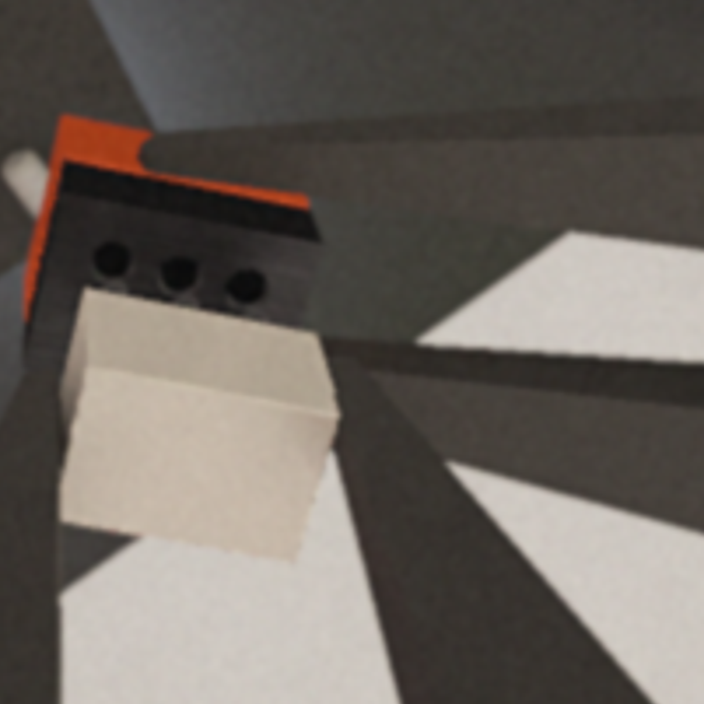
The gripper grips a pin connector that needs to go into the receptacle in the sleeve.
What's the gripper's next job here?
It's lined up and straight, so slide it straight in.

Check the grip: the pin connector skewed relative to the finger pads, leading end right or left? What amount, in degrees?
0 degrees

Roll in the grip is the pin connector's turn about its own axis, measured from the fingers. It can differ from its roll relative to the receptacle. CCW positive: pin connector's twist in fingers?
-15°

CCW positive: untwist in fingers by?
+15°
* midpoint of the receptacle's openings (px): [171, 307]
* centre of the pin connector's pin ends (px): [176, 339]
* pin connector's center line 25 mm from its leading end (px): [191, 447]
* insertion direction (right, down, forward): [-0.03, -0.34, 0.94]
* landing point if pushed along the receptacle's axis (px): [171, 309]
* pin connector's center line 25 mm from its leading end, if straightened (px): [193, 447]
